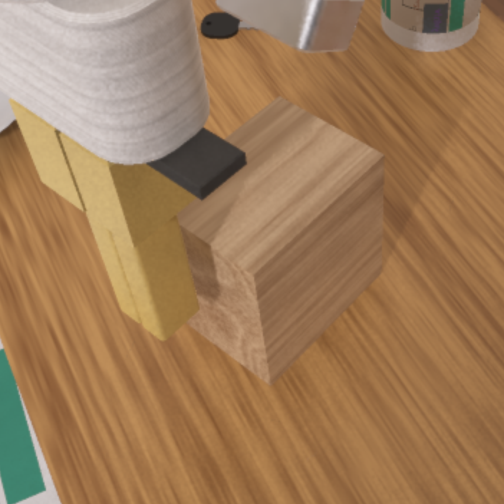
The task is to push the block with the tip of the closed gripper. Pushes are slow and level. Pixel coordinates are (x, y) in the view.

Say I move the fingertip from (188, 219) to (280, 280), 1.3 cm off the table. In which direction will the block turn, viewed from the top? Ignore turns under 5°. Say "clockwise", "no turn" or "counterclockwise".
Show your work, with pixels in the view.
In the view, it goes mostly right.
The center of mass is at (275, 240). Projected to the push's height, it's at (279, 279).
The push's line passes through the center of mass.
Pushing right, through the center of mass, slides it with almost no turn.
Answer: no turn
